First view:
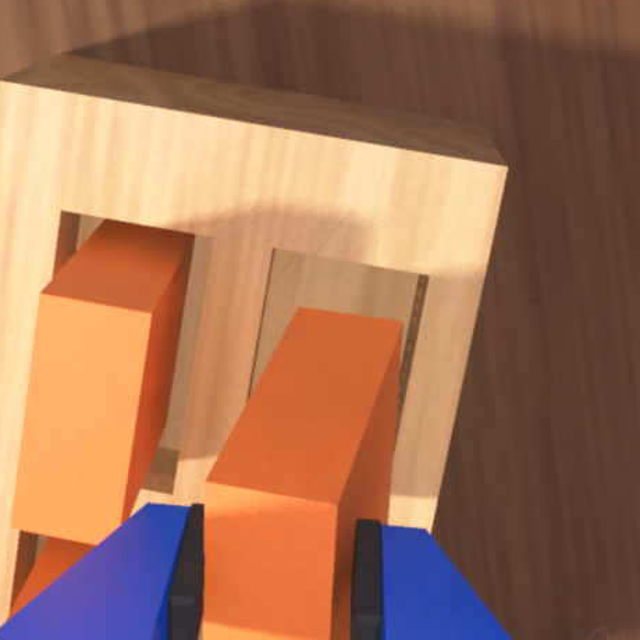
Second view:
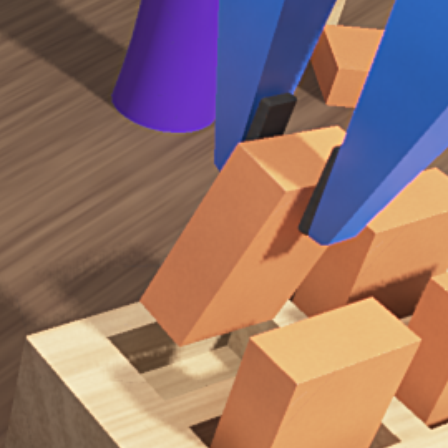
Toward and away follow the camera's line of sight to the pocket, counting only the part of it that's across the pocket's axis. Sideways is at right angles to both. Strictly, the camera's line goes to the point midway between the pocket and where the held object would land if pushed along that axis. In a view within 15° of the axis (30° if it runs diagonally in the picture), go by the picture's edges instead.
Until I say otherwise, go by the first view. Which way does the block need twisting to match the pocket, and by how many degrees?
Clockwise, 6.1°

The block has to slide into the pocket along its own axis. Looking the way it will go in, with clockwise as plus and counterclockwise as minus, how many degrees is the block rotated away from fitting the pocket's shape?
-6.1°

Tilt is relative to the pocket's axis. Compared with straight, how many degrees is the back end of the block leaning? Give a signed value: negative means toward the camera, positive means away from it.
+9.8°

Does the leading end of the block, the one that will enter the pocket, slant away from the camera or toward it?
toward

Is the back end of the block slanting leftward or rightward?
It slants leftward.

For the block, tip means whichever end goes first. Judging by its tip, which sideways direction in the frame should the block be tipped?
Left

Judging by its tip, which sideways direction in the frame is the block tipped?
Right

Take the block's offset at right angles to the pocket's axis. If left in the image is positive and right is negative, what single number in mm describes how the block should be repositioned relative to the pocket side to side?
+2 mm

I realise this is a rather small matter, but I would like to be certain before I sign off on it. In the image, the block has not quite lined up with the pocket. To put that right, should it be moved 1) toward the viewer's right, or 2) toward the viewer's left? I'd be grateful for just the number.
2
